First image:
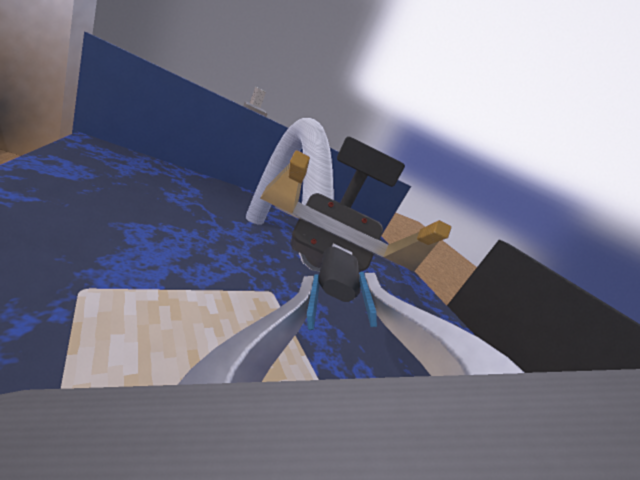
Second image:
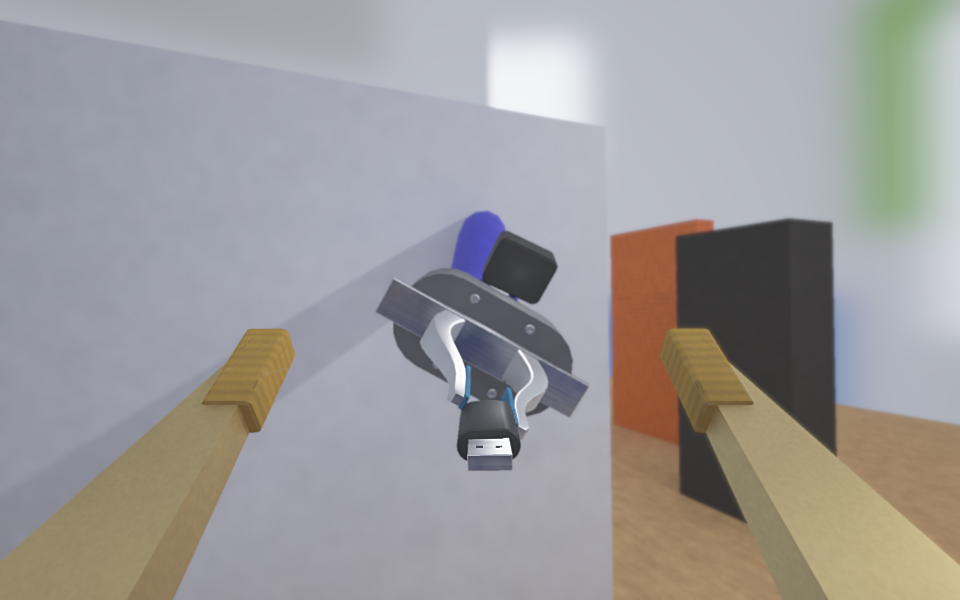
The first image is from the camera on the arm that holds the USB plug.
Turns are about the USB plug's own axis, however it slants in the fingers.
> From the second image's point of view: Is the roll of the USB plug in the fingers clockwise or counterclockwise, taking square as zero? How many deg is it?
Counterclockwise, 30 degrees
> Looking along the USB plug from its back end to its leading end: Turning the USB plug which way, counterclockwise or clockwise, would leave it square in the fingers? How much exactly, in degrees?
Counterclockwise, 30 degrees
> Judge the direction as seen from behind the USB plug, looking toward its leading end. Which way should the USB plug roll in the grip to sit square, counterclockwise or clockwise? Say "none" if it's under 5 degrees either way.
Counterclockwise
